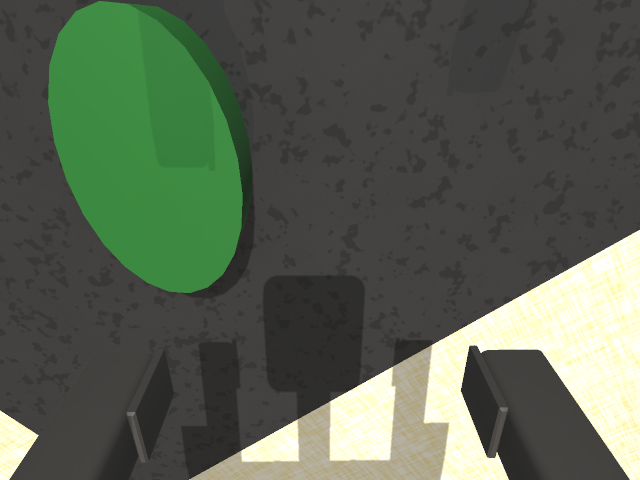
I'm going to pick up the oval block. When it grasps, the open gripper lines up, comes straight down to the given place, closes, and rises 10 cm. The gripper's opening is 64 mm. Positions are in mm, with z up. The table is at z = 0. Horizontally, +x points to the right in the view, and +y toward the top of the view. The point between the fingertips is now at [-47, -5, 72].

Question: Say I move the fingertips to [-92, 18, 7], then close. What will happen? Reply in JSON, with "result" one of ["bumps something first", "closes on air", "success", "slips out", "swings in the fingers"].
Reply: {"result": "success"}

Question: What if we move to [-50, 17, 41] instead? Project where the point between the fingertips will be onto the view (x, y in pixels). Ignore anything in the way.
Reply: [305, 219]

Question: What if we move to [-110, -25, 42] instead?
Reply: [106, 348]

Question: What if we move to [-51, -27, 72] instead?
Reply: [302, 437]

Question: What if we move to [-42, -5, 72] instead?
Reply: [342, 370]
